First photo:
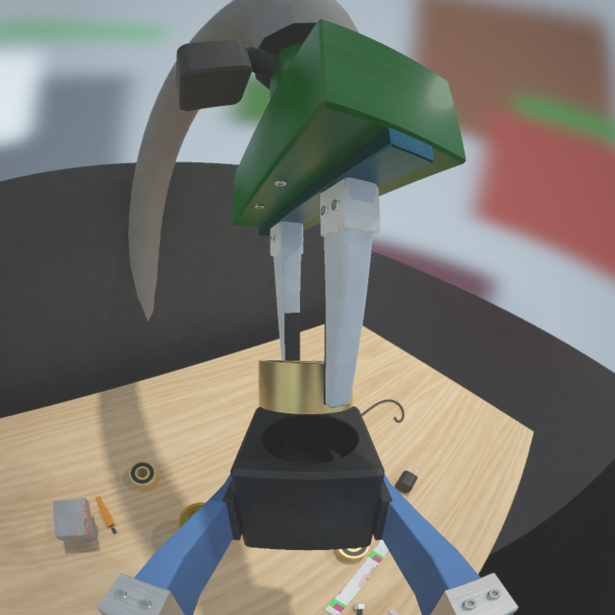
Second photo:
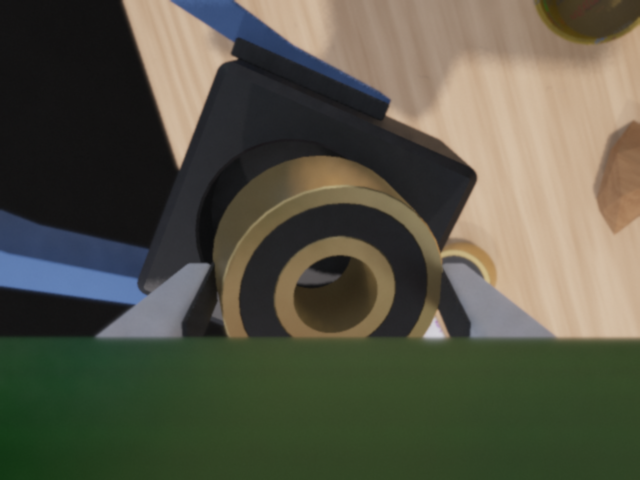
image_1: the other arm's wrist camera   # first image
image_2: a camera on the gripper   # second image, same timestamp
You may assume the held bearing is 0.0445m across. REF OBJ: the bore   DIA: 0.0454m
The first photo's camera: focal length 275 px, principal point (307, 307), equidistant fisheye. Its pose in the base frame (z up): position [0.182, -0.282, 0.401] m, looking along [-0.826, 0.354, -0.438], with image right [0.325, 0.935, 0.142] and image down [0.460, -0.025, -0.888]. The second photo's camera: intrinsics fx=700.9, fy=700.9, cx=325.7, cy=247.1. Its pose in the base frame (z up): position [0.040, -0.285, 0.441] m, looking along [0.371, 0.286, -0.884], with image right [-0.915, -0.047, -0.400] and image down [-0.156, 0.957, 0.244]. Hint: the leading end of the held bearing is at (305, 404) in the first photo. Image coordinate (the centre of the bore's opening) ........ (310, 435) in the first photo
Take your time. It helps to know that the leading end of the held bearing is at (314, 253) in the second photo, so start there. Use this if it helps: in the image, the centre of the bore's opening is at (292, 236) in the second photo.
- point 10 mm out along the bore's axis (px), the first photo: (310, 417)
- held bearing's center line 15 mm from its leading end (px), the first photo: (305, 373)
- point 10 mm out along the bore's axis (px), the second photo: (290, 248)
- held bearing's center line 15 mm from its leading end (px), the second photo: (329, 282)
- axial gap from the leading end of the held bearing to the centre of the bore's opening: 14.4 mm
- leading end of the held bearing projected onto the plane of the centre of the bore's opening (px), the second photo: (315, 236)
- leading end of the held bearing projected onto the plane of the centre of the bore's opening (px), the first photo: (305, 430)
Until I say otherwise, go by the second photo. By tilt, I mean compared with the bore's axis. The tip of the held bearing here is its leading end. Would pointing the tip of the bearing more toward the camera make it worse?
Yes
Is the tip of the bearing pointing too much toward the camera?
Yes
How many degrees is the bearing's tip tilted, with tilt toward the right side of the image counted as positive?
-13°
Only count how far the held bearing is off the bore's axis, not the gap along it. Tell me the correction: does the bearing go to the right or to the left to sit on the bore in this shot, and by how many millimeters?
To the left, 5.5 millimeters
